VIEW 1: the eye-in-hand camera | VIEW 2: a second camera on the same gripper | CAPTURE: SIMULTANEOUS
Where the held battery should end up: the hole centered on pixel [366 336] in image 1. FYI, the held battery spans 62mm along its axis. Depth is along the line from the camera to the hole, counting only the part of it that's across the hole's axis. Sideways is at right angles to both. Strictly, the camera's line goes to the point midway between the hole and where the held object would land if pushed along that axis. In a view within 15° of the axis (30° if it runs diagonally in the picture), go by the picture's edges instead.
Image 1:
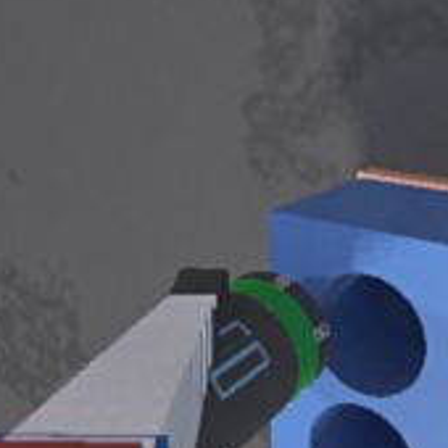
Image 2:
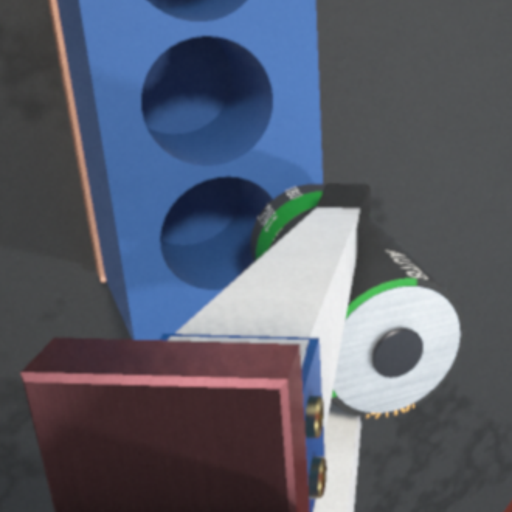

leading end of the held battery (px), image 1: [272, 332]
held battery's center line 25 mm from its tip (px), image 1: [218, 371]
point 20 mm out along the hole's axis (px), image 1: [323, 365]
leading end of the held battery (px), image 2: [309, 239]
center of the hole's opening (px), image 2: [223, 234]
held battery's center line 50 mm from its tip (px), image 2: [376, 325]
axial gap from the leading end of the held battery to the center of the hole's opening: 13 mm
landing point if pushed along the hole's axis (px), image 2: [291, 223]
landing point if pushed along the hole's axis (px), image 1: [300, 315]
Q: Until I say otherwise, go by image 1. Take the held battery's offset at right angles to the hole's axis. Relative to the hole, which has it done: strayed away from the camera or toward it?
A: away
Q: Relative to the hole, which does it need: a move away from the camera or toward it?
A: toward
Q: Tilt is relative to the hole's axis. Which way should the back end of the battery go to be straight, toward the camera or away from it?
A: Away from the camera, by 5°.
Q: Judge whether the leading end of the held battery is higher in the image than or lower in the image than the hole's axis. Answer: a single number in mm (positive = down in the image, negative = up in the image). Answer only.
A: -14
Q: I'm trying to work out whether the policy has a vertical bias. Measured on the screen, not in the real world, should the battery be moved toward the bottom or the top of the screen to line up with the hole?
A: Bottom
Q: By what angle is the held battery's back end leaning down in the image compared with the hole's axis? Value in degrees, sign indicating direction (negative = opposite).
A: 4
